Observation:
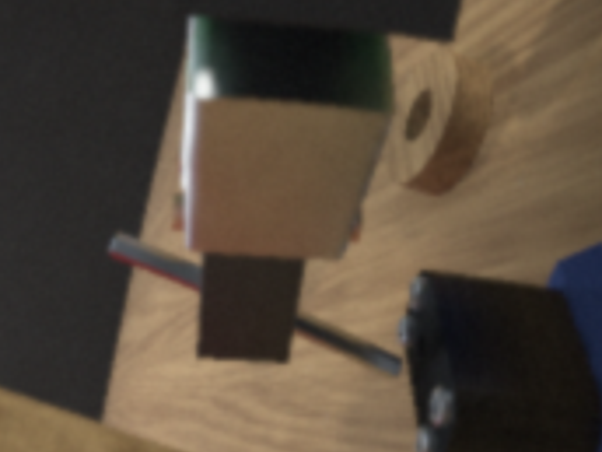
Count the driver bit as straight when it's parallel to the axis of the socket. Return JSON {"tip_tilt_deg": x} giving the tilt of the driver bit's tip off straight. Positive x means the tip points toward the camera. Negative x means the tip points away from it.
{"tip_tilt_deg": -3.8}
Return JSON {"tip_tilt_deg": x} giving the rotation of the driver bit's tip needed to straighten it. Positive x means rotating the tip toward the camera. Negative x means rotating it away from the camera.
{"tip_tilt_deg": 3.8}
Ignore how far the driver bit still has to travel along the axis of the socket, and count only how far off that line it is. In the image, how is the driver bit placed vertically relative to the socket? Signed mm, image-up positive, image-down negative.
-4 mm
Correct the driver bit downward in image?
No
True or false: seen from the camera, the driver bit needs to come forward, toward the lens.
True
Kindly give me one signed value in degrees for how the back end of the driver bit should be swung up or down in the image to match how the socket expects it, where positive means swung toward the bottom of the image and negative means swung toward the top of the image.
+20.4°
